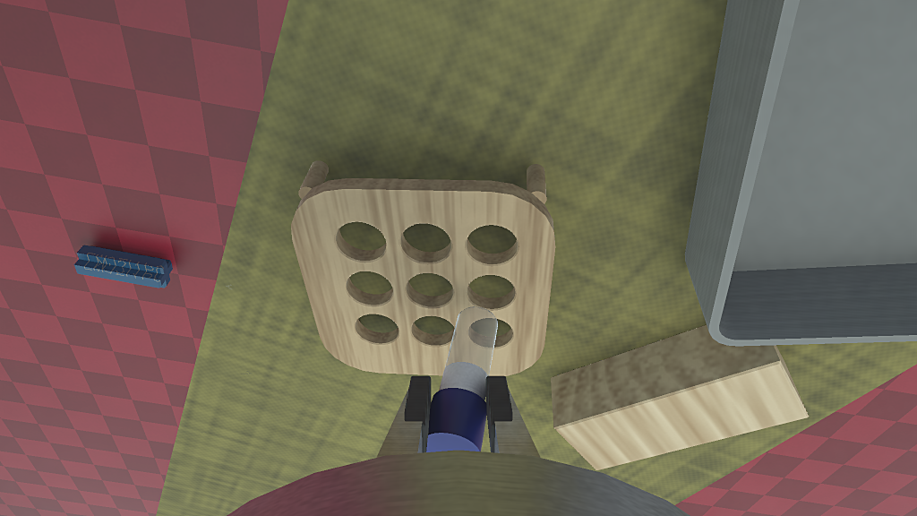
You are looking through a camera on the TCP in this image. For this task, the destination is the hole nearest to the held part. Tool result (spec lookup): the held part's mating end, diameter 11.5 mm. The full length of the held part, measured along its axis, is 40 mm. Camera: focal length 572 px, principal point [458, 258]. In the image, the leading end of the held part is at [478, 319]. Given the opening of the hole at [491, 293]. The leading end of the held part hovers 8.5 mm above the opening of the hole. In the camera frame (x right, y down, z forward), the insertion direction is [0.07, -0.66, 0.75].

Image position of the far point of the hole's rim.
[490, 309]
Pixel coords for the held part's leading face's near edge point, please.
[478, 306]
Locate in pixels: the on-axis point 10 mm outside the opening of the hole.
[490, 319]
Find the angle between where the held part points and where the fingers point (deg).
31.0
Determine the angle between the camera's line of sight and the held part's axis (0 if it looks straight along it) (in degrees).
48.3
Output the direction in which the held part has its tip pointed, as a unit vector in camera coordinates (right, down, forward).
[0.18, -0.65, 0.73]
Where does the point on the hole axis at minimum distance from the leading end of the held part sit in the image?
[490, 315]
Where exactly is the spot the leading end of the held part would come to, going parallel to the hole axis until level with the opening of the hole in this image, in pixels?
[479, 297]
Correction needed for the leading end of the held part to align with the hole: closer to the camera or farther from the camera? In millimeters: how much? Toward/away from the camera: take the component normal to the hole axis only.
2 mm closer
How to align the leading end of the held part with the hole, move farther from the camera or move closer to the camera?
closer
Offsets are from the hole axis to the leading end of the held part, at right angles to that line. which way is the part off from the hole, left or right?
left
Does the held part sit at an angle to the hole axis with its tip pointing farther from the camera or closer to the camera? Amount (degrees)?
0.2° closer
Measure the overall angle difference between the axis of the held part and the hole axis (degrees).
6.3
